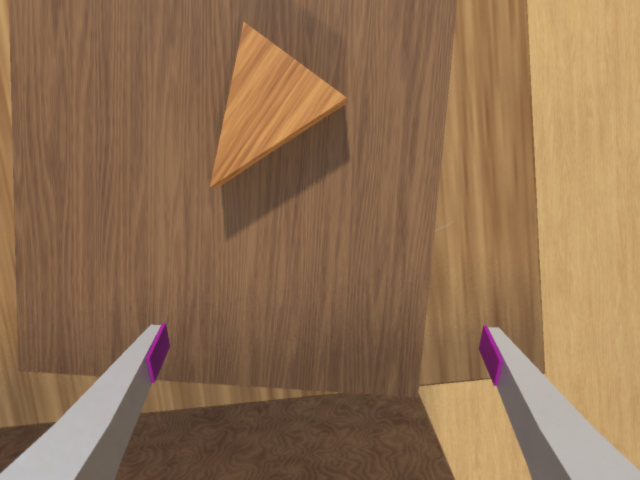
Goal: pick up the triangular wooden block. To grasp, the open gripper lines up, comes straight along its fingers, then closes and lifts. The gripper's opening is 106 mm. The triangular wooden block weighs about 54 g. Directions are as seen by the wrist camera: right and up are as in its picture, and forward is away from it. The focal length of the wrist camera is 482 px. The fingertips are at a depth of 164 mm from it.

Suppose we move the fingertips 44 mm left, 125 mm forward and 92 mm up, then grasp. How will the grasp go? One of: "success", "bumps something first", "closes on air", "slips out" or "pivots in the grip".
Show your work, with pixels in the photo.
Open fingertips: (161, 140) and (338, 141)
Their height above the table: 18 mm
Way in: clear.
The fingers overlap it by 14 mm from their tips.
Width at the pads: 43 mm
Once gripped, the pads press on it about 20° from head-on.
Weight: about 54 g
Center of mass: (269, 106)
The pads can hold that.
Answer: success

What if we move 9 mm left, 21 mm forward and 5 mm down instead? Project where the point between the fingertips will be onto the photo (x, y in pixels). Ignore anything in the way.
(300, 339)

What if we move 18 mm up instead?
(324, 282)

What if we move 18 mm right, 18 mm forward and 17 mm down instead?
(372, 370)

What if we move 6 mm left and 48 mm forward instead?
(308, 313)

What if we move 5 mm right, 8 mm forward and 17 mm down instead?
(337, 378)

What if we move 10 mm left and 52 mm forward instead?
(300, 312)

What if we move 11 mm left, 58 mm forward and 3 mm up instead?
(299, 304)

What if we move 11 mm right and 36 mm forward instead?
(349, 318)
